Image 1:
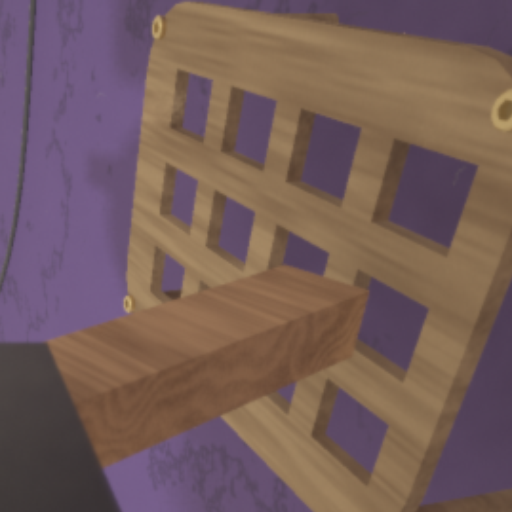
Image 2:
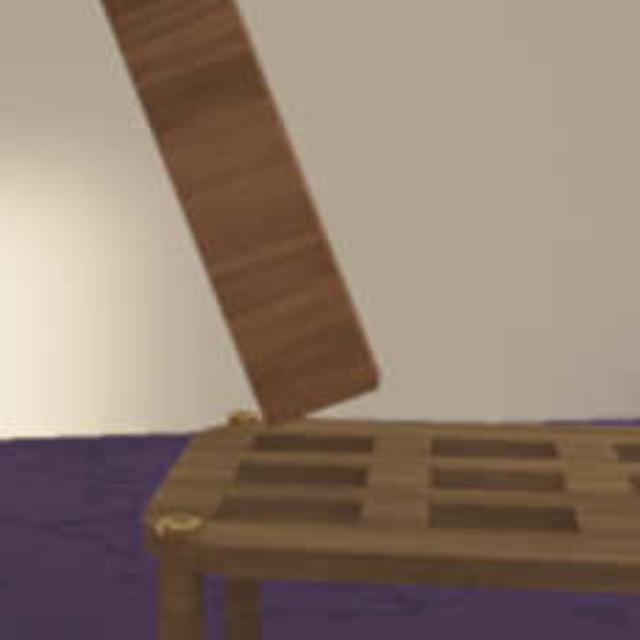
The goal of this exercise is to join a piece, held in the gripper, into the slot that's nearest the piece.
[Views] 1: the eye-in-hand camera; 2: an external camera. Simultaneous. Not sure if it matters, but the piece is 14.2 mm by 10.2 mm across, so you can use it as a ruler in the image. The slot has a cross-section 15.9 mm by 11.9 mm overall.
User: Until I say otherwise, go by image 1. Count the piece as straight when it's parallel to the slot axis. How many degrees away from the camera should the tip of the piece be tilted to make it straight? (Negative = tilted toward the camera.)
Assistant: -19°
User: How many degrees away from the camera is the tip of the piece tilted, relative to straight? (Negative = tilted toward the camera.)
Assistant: 19°
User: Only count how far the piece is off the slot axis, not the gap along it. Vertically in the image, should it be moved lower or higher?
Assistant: Lower
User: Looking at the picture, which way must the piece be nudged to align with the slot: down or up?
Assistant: Down
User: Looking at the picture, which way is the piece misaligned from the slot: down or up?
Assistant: Up
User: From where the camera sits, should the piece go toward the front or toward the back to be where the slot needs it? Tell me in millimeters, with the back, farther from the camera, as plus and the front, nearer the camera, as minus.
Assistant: -1.6 mm
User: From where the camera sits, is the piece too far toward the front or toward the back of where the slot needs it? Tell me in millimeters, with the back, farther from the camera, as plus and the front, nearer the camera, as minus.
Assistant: +1.6 mm
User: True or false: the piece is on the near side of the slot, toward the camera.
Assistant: False
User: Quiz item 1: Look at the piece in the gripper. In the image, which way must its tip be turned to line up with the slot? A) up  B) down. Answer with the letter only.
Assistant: B
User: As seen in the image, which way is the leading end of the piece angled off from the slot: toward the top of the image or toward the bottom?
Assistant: top
